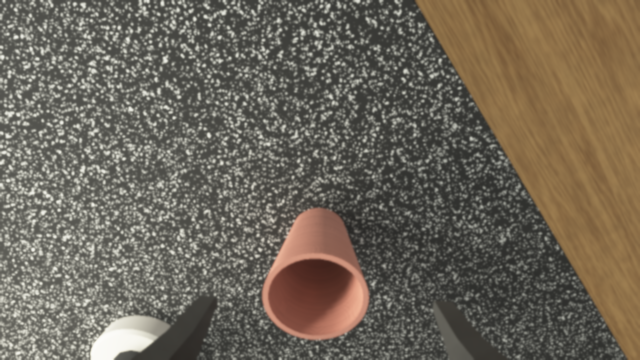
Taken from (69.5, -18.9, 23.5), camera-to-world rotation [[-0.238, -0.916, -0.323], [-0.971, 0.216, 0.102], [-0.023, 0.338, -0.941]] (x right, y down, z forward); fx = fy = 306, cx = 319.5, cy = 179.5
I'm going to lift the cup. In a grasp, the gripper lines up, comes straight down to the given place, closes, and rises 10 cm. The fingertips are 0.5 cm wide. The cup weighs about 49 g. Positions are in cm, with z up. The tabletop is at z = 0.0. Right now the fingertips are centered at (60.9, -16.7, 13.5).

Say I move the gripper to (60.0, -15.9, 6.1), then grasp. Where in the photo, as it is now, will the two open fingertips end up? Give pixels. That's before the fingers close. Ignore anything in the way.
(249, 232) and (385, 235)

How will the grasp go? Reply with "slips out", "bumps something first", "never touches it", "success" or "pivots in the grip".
slips out

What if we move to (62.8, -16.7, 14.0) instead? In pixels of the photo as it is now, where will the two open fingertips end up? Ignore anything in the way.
(193, 268) and (431, 273)

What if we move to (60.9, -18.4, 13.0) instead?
(259, 285) and (472, 289)
